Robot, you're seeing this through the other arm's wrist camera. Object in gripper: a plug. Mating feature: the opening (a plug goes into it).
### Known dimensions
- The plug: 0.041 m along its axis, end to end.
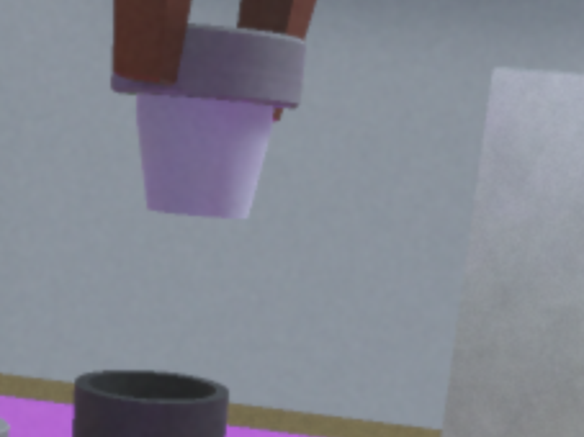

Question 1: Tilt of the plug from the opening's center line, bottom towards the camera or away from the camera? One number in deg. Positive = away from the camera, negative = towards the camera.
0
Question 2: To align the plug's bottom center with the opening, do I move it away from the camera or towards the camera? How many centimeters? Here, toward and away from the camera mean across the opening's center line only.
Hard to tell from this view: probably between 1.10 cm towards and 0.30 cm away. A closer look or another angle would help.
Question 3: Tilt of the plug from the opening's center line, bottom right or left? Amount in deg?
0°
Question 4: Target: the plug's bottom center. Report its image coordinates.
[197, 212]
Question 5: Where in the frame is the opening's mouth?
[152, 385]
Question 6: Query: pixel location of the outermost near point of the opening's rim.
[150, 399]
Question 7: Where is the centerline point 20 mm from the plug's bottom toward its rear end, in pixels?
[203, 127]
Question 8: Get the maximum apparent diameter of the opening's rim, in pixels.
129
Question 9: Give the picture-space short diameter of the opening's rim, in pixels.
26
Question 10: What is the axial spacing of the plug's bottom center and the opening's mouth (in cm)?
4.35
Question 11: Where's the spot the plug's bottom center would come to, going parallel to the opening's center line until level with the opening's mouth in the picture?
[184, 386]
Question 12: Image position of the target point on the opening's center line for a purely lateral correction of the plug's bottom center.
[163, 210]
